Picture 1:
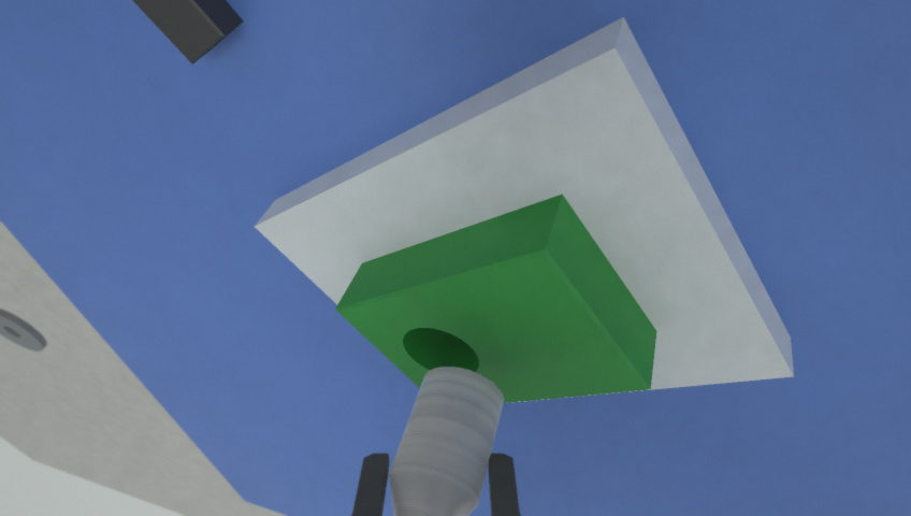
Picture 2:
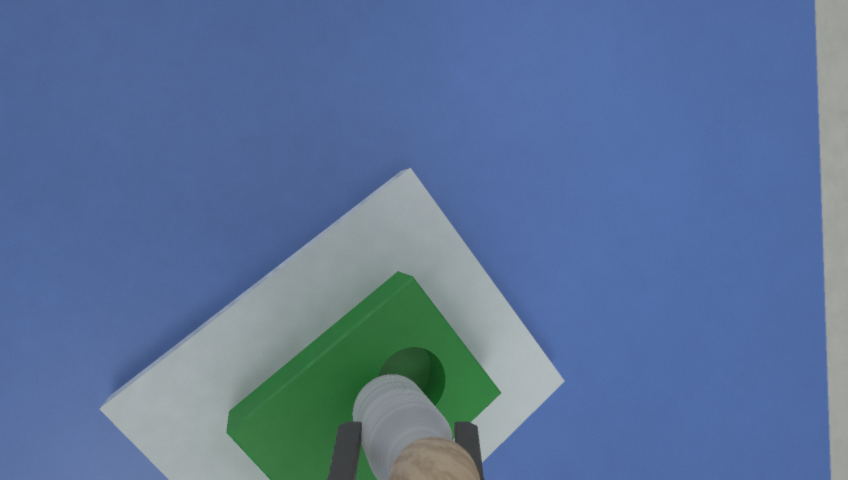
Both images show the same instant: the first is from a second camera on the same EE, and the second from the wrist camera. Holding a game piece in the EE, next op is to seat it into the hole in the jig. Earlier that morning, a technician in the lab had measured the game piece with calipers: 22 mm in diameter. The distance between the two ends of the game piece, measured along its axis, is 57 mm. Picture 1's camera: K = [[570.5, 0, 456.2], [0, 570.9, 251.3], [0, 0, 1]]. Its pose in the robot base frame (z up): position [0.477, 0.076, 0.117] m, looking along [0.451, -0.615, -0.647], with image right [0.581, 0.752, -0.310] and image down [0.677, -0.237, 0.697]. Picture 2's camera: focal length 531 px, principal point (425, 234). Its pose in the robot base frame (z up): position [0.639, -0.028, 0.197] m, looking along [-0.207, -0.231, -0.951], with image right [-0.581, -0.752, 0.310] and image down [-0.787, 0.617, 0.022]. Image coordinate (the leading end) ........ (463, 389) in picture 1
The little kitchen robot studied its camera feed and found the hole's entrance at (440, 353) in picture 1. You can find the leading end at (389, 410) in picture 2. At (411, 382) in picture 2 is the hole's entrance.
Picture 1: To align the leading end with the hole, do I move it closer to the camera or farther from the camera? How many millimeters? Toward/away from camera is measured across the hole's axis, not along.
Farther, 6.1 mm
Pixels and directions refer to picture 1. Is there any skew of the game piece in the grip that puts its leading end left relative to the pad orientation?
No
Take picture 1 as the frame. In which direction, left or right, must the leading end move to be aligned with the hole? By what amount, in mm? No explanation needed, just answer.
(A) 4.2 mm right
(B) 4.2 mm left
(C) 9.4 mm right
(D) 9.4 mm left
D
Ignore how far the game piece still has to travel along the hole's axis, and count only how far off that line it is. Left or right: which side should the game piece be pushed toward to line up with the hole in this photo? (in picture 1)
left
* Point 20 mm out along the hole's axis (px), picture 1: (415, 414)
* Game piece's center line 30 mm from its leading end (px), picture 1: (429, 501)
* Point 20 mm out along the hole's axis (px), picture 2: (431, 402)
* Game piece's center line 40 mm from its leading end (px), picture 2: (425, 470)
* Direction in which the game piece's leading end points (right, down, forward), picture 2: [-0.27, -0.02, 0.96]
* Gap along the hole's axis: 11.1 mm
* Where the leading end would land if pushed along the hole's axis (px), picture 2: (380, 398)
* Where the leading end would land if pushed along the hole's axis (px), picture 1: (475, 355)
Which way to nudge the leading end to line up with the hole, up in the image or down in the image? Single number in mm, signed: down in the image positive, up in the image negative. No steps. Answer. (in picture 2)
-4.1
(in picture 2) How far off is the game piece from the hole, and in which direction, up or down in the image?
4.1 mm down
